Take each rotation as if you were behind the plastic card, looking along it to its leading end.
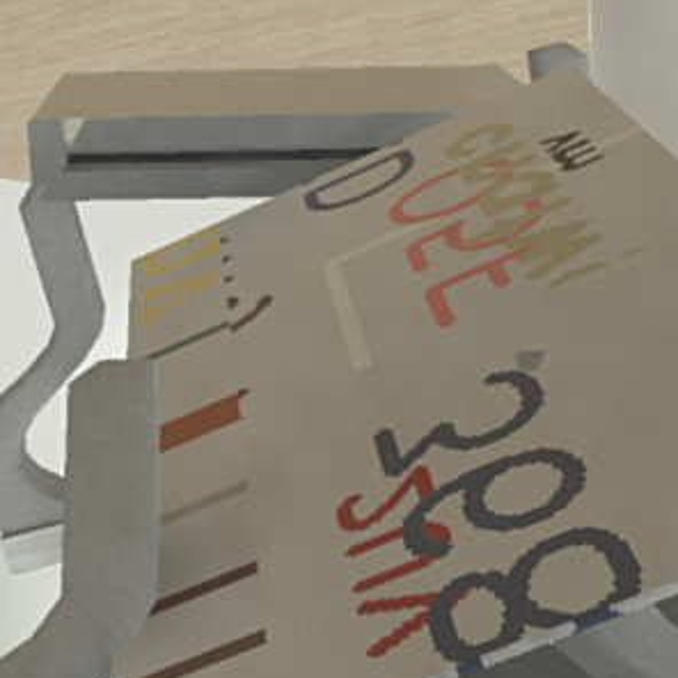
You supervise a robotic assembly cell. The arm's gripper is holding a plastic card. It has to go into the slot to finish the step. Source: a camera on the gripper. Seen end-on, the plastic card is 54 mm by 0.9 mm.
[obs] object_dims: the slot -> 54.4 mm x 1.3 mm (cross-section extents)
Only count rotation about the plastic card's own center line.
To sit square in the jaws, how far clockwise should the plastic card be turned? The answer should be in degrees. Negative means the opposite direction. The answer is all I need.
23
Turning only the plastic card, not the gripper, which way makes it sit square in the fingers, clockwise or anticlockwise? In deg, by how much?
Clockwise, 23°
